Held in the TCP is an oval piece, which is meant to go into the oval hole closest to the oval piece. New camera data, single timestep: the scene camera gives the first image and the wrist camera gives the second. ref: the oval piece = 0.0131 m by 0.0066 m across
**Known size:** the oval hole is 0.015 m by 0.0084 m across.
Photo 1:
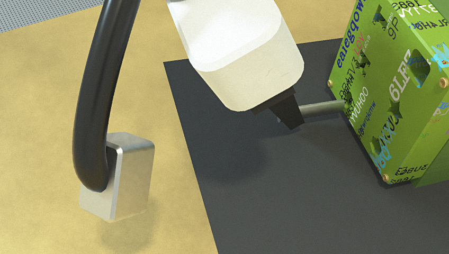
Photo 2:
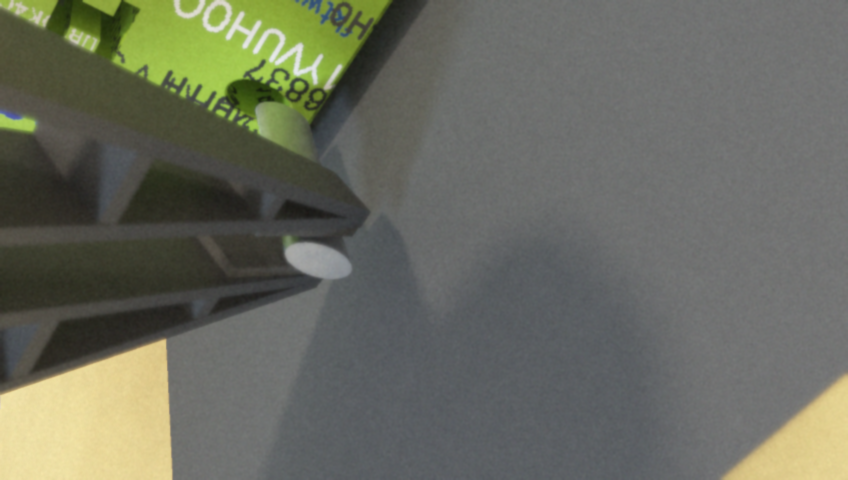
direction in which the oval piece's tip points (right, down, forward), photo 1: [0.96, -0.15, 0.24]
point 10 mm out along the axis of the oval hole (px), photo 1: (335, 102)
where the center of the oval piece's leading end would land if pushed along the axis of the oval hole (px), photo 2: (280, 111)

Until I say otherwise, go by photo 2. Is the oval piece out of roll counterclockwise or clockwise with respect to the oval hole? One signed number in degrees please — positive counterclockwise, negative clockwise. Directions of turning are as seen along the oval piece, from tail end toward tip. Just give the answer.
0

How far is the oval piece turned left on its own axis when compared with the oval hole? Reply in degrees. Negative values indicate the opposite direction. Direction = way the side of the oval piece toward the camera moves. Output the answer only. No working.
0

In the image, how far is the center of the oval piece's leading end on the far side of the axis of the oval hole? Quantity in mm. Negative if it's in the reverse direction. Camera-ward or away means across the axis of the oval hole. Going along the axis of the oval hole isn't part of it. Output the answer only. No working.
3.7
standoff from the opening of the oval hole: 3.4 mm
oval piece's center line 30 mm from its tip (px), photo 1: (304, 111)
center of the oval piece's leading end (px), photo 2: (283, 119)
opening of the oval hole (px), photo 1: (347, 100)
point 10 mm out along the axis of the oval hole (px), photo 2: (265, 124)
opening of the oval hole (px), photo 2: (259, 101)

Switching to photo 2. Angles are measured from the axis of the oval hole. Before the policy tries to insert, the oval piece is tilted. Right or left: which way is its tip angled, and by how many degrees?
Right, 2 degrees
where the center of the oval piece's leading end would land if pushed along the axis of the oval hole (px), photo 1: (345, 105)
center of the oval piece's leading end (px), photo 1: (341, 105)

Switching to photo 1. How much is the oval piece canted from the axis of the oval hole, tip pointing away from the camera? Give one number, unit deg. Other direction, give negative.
0
